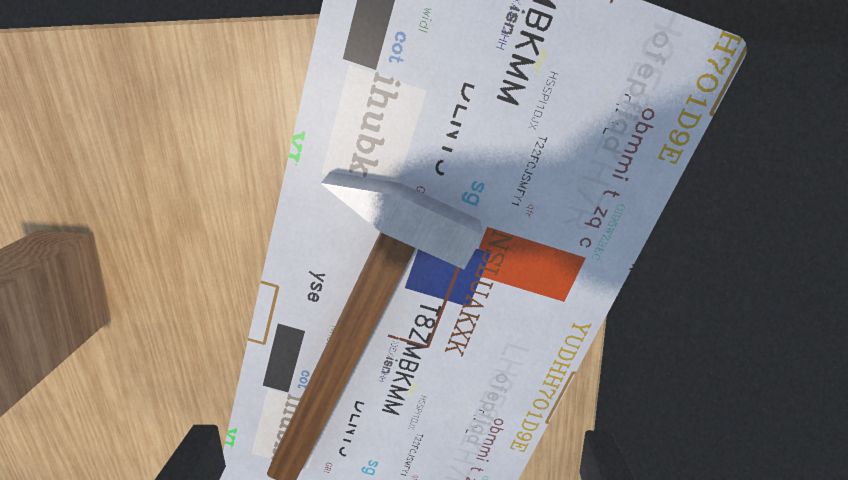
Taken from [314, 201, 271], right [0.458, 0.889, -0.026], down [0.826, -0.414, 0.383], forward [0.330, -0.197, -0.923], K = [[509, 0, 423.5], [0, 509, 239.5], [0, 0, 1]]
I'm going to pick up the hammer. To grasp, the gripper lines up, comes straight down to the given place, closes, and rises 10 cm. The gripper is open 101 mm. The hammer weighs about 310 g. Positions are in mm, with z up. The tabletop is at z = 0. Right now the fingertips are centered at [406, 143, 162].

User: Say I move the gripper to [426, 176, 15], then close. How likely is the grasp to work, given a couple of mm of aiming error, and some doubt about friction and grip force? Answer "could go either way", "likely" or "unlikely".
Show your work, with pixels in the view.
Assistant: Open fingertips: [396, 248] and [581, 249]
Their height above the table: 15 mm
Way in: a finger hits the hammer at [383, 262].
Answer: unlikely
